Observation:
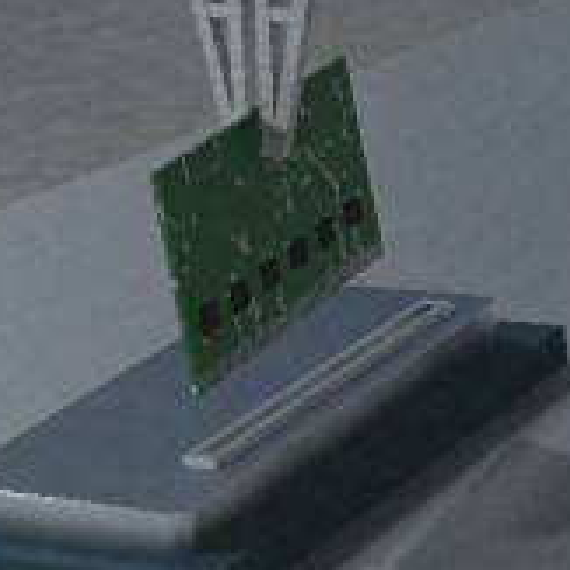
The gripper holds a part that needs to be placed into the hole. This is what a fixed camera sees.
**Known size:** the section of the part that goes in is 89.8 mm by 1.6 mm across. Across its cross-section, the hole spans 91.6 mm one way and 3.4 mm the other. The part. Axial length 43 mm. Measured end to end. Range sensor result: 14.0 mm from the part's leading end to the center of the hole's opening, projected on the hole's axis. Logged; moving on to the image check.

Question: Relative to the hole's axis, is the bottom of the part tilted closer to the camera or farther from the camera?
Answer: Closer
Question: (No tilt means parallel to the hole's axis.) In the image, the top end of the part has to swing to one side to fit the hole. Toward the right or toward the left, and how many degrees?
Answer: Toward the right, 4.6°
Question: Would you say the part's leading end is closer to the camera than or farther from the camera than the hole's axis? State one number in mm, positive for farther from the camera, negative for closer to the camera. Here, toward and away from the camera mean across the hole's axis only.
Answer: -7.3
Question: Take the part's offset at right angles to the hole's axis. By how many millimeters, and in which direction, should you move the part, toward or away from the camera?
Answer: 7.3 mm away from the camera
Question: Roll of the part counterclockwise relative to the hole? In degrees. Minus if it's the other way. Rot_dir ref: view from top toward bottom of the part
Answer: 7.0
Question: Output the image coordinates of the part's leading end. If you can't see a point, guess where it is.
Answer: (294, 321)
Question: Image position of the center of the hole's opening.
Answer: (324, 374)
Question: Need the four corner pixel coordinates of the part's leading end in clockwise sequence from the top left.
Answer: (199, 393), (373, 258), (380, 257), (207, 392)
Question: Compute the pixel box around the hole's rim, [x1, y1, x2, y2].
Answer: [198, 303, 438, 454]
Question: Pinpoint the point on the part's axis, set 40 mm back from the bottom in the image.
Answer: (255, 127)
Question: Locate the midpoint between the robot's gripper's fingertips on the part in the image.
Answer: (260, 153)
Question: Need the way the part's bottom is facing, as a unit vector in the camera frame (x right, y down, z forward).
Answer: [0.20, 0.98, 0.09]
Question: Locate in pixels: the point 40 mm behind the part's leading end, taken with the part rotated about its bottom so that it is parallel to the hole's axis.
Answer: (272, 127)
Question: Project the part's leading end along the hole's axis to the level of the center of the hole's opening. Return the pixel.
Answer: (302, 389)
